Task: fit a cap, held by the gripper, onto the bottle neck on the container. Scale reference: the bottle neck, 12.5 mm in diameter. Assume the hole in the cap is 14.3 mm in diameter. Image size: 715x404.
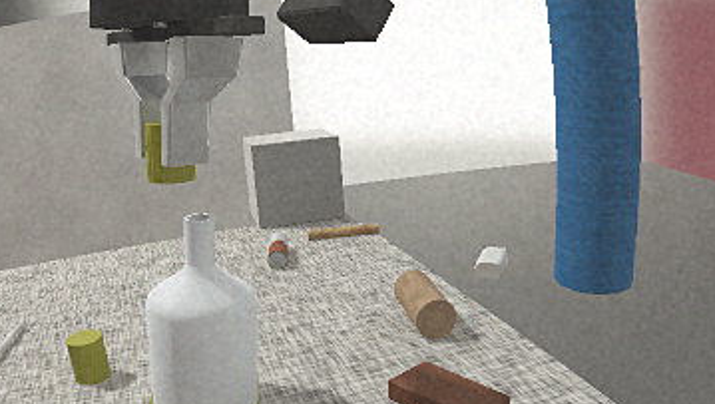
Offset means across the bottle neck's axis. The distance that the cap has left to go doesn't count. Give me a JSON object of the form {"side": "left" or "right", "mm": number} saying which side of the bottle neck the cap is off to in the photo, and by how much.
{"side": "left", "mm": 10.9}

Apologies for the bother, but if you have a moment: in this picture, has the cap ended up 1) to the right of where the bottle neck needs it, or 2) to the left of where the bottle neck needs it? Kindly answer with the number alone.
2

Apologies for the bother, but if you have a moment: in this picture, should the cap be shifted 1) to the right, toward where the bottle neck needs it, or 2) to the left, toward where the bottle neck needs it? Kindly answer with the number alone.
1
